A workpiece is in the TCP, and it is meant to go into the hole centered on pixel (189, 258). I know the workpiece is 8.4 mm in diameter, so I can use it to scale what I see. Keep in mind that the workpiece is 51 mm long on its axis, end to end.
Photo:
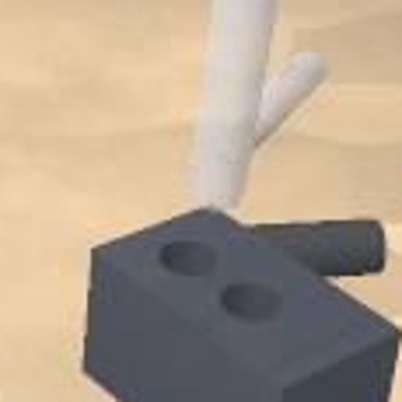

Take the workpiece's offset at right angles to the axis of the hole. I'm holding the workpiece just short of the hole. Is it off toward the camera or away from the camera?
It's off toward the camera.
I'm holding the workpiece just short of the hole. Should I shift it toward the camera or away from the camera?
I should shift it away from the camera.
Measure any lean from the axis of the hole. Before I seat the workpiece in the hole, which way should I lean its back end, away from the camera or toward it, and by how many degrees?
Away from the camera, by 12 degrees.
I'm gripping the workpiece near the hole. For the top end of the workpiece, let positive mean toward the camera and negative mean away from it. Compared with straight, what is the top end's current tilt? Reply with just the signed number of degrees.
12
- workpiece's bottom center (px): (214, 203)
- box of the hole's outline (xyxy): [157, 241, 221, 276]
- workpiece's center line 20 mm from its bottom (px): (230, 101)
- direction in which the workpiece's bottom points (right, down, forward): [-0.11, 0.77, 0.62]
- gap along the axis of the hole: 14 mm
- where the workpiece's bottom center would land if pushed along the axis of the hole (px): (205, 280)
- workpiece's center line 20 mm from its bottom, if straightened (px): (229, 85)
